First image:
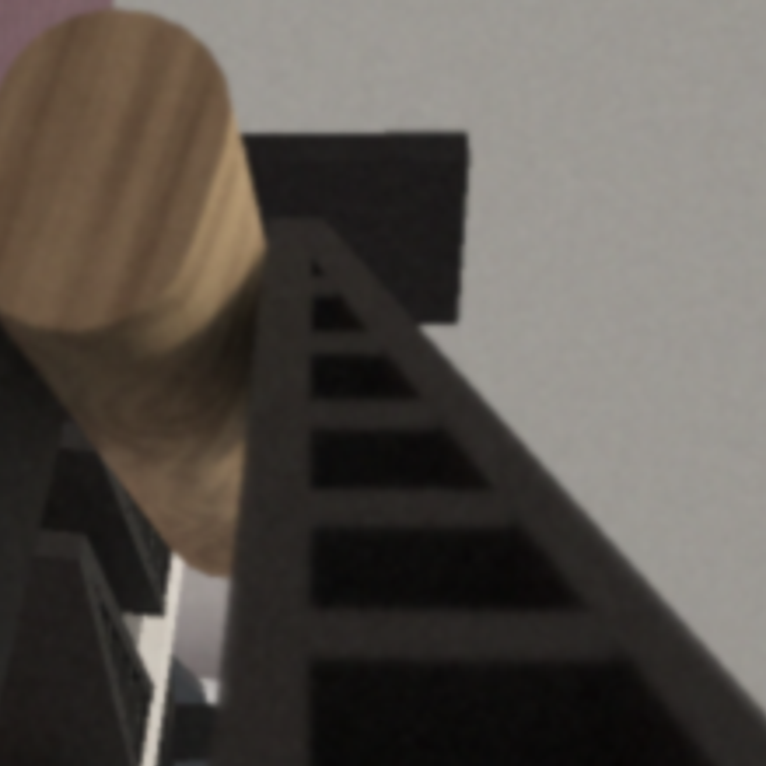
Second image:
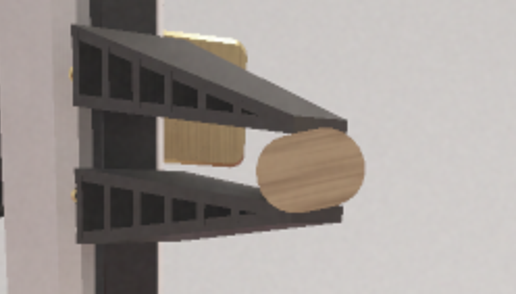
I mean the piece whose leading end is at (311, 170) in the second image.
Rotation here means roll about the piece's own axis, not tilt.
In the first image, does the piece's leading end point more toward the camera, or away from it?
Away
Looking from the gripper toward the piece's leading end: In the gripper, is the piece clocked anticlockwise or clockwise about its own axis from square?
Clockwise
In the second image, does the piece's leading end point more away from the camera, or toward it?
Toward
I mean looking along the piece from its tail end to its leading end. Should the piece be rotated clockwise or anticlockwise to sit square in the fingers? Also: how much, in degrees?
16° anticlockwise
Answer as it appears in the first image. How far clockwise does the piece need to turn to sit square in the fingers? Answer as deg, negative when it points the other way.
-16
